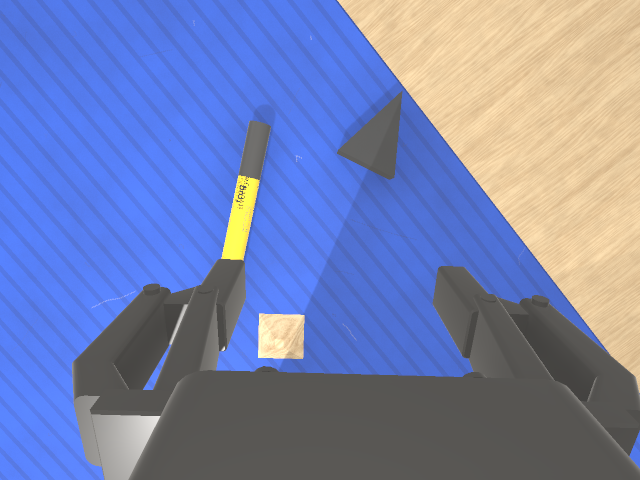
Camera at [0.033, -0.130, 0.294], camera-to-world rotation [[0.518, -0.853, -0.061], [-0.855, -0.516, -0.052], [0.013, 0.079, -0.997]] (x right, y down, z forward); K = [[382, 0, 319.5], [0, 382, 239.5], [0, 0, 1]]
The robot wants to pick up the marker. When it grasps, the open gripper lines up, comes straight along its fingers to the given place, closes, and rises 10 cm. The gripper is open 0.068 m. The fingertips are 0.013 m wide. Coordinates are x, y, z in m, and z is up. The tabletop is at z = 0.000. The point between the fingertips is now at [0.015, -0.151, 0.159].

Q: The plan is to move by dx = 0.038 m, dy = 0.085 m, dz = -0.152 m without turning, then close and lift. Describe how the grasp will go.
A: It's held firmly, and lifts cleanly.

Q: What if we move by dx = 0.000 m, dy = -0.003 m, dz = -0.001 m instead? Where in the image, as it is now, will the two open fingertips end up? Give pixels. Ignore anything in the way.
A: [254, 284] and [441, 289]

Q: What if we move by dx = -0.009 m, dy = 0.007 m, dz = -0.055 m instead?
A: [244, 267] and [379, 271]

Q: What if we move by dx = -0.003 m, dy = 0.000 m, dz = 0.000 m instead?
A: [241, 287] and [430, 293]

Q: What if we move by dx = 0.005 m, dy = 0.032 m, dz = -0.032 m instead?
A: [202, 219] and [358, 224]

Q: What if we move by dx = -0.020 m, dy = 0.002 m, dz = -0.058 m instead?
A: [243, 290] and [376, 294]

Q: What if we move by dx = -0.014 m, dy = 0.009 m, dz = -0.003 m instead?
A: [206, 297] and [391, 303]

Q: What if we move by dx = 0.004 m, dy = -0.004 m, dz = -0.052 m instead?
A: [277, 258] and [414, 262]

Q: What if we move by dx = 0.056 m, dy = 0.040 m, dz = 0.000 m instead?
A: [227, 84] and [424, 91]
